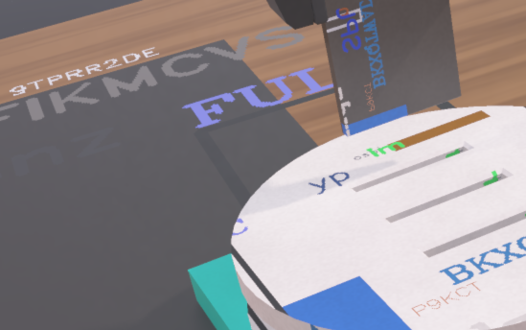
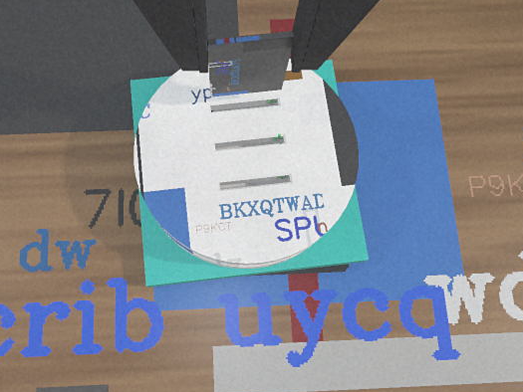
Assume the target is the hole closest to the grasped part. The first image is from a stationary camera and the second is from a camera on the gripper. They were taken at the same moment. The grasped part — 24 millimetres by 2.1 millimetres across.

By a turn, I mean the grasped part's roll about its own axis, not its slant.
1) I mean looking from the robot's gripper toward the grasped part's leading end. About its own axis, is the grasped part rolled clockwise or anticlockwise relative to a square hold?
anticlockwise
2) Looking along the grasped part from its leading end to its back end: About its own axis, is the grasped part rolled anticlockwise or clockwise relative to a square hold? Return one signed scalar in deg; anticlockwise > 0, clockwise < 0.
-6
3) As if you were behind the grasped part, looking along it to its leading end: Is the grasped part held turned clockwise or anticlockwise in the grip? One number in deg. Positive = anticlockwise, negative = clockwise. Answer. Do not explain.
6
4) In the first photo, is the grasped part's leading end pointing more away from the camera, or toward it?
away
